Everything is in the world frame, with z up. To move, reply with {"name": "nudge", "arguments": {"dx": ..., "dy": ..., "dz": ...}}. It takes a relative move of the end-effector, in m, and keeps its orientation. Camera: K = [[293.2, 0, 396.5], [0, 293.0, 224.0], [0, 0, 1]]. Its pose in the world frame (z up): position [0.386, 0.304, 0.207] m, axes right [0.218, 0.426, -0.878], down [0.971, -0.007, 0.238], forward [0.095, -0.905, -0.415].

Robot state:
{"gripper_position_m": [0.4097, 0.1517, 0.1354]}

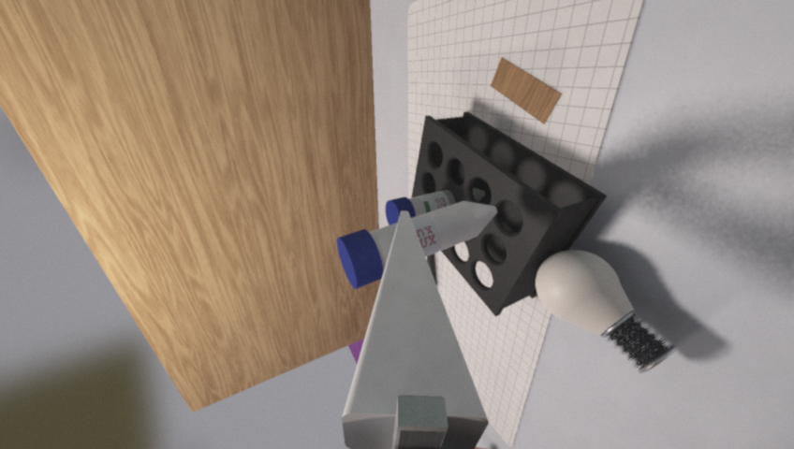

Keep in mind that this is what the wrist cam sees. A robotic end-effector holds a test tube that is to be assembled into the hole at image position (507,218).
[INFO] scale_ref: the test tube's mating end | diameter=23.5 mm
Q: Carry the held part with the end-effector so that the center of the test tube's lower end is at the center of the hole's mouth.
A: {"name": "nudge", "arguments": {"dx": 0.0101, "dy": -0.0108, "dz": -0.0212}}
